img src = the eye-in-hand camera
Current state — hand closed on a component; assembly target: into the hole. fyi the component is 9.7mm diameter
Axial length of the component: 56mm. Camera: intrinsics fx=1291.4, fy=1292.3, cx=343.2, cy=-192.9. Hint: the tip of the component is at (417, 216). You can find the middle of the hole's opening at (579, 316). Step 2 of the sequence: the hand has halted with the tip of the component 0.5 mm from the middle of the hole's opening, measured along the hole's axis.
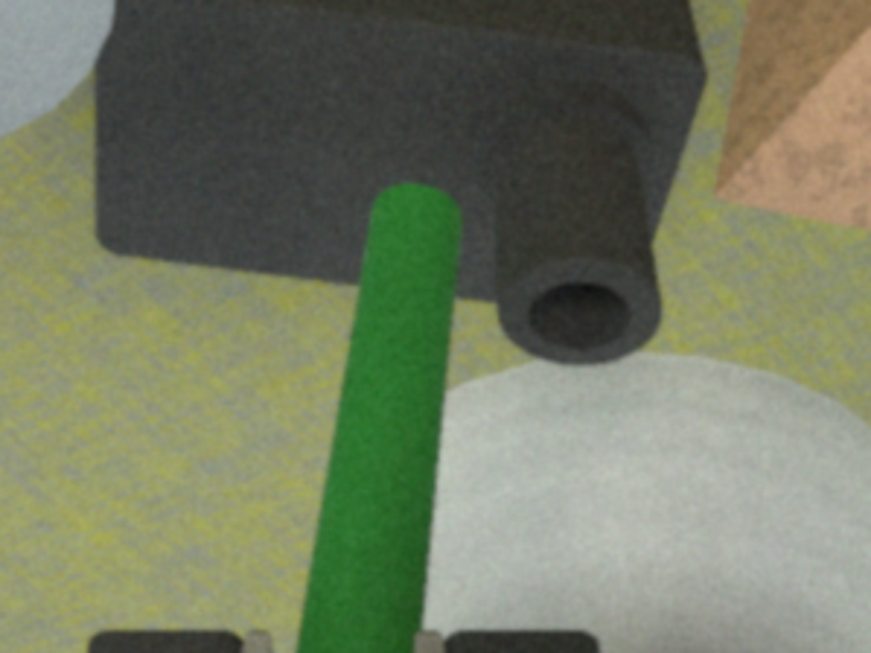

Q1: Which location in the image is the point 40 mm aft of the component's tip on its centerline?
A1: (364, 603)
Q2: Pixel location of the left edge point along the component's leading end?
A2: (372, 213)
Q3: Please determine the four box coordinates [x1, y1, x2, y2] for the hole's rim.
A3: [528, 282, 631, 349]
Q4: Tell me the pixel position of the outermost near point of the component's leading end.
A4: (414, 184)
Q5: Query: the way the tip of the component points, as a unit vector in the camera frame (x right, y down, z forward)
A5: [0.15, -0.51, 0.85]
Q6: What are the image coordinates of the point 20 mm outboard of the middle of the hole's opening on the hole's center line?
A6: (596, 488)
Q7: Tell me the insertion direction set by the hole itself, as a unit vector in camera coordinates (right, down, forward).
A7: [0.07, -0.51, 0.86]
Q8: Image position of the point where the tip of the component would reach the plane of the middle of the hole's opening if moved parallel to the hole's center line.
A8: (417, 212)
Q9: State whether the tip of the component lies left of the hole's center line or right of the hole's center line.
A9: Left
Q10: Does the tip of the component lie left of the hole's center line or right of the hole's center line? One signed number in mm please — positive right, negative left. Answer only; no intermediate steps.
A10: -17
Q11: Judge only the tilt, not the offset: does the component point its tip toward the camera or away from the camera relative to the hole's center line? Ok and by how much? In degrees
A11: Away, 0.6°
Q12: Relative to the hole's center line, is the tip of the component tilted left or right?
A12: Right
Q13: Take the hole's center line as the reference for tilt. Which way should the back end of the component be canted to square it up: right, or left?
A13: It should be canted right.
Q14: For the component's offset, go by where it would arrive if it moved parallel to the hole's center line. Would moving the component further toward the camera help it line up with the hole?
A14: No
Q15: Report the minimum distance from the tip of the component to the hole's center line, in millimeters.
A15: 24 mm
